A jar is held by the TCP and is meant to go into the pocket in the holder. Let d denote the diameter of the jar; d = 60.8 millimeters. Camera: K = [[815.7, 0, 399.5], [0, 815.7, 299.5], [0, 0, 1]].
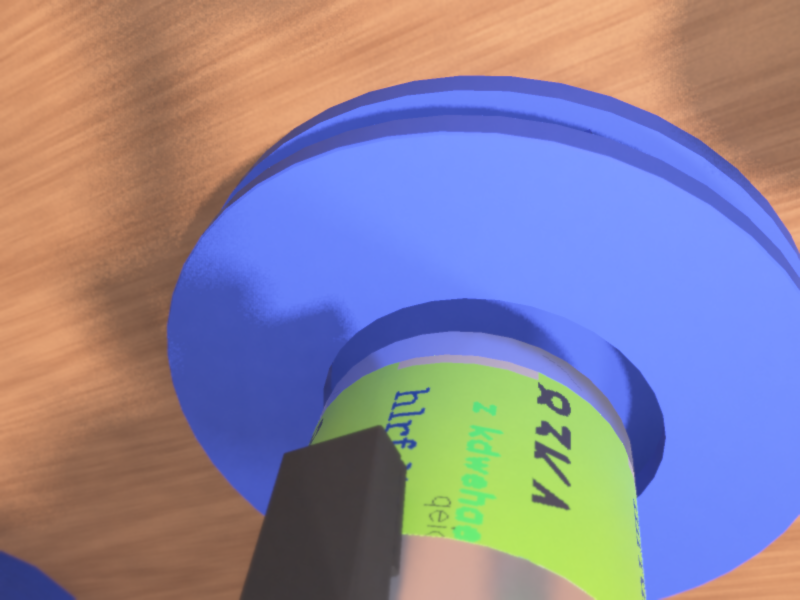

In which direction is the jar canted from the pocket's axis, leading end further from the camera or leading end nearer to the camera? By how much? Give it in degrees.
8 deg further
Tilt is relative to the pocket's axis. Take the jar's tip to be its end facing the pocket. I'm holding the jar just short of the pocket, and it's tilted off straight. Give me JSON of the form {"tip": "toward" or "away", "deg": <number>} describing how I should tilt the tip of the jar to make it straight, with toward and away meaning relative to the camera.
{"tip": "toward", "deg": 8}
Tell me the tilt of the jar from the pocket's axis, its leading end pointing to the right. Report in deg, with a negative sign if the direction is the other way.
-1
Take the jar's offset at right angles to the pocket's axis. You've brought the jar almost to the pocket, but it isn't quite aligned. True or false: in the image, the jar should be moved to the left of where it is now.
False
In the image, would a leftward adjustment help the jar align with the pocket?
No
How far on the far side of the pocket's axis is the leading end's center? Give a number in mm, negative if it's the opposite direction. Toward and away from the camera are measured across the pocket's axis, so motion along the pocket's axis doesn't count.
-1.1
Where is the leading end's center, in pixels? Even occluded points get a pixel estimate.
(471, 456)
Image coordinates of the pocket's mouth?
(487, 432)
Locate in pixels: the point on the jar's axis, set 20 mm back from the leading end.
(459, 532)
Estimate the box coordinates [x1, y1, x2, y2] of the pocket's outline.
[323, 298, 665, 536]
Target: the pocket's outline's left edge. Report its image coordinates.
(323, 400)
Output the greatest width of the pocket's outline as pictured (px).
345
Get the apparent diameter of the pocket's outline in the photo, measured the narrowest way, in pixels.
232
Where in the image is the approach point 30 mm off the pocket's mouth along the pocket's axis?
(465, 558)
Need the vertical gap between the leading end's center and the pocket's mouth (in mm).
7.9
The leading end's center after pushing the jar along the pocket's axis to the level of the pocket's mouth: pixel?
(477, 426)
